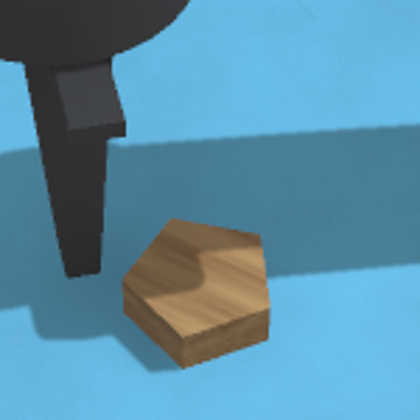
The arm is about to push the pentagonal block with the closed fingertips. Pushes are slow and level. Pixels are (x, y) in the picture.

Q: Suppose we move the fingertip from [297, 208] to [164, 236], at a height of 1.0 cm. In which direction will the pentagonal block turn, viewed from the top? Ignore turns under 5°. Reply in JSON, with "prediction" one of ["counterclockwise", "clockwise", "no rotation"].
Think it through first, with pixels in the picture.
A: In the picture, it goes mostly left.
The center of mass is at [201, 291]. Projected to the push's height, it's at [201, 286].
The push's line passes above the center of mass.
Pushing left, above the center of mass, turns it counterclockwise.
Answer: {"prediction": "counterclockwise"}
